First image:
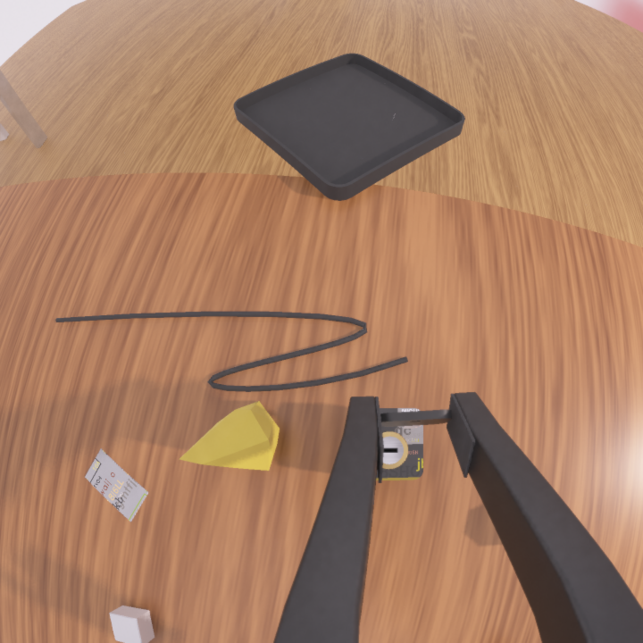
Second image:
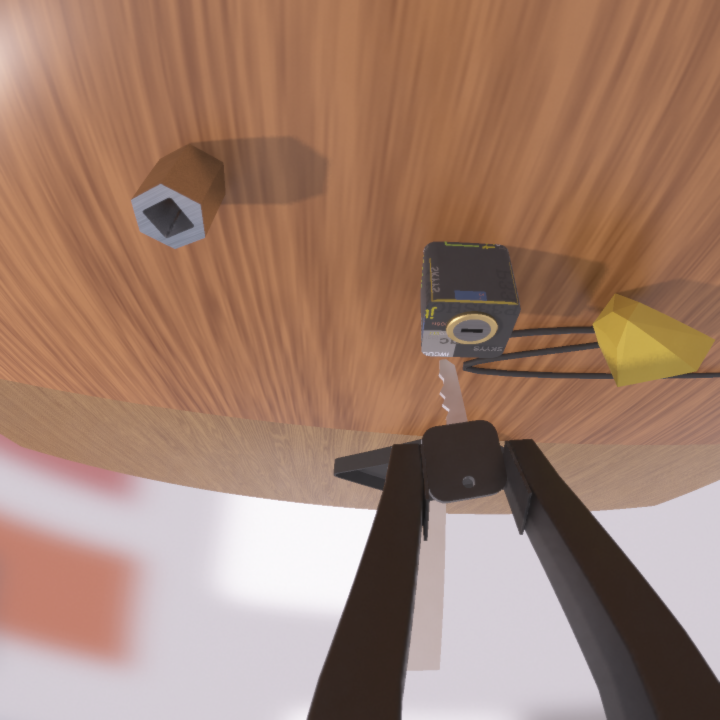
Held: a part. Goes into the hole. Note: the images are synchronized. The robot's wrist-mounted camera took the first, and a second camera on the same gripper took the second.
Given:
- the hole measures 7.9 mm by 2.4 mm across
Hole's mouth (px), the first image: (389, 450)
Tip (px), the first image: (411, 426)
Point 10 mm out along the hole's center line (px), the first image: (392, 449)
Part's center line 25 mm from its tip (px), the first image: (413, 422)
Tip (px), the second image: (442, 361)
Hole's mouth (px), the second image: (472, 330)
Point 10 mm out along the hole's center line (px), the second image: (474, 354)
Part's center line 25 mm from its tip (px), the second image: (456, 423)
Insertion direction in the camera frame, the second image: [0.07, -0.86, 0.51]
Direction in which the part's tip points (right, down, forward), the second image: [-0.09, -0.85, 0.52]
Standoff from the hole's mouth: 6.1 mm
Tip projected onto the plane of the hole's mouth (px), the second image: (442, 346)
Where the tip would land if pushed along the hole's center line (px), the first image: (409, 427)
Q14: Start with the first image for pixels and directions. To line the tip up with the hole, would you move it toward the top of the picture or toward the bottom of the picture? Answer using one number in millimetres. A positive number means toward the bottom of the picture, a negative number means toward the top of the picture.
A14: 10.8
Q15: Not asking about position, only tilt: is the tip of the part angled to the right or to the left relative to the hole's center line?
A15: Right
